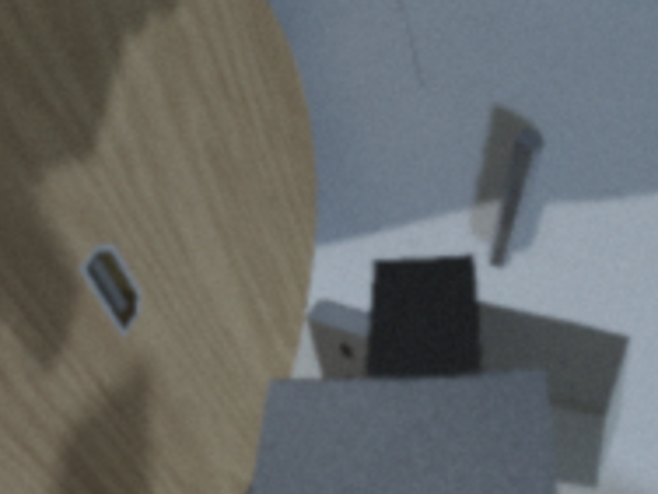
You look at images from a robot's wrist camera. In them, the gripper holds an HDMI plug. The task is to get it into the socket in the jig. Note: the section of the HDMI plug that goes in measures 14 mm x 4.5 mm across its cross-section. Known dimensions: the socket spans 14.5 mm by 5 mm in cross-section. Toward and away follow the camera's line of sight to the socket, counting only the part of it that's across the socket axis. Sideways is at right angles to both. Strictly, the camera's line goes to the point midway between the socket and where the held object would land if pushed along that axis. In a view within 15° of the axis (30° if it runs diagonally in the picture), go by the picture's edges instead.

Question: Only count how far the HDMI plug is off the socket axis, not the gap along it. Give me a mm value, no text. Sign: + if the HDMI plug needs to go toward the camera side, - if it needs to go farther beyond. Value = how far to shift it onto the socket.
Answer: -5.7
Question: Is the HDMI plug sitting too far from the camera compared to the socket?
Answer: No
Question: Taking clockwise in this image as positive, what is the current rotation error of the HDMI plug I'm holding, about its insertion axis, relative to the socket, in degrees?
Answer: +6°
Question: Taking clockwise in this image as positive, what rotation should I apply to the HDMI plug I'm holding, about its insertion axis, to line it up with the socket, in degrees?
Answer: -6°
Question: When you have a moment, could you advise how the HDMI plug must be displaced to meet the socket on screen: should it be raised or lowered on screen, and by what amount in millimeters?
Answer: Lowered, 2.6 mm
